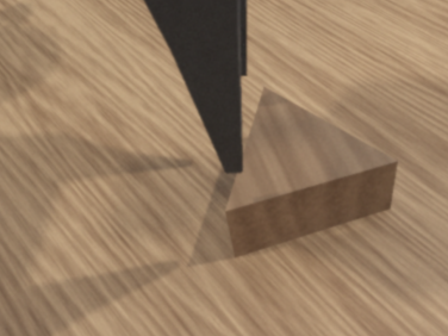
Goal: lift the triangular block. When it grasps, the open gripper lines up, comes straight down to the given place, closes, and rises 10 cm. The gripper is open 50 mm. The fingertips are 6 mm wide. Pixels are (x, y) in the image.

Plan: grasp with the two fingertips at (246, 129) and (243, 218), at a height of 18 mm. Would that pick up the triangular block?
No
